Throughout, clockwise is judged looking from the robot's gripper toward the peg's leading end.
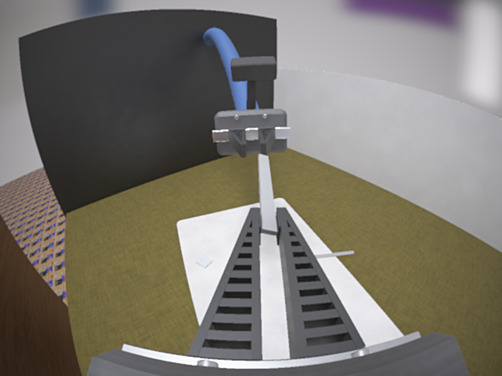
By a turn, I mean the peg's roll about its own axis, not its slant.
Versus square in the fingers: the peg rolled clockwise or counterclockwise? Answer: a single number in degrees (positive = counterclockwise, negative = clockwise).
-16.6
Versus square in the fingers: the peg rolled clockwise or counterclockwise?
Clockwise
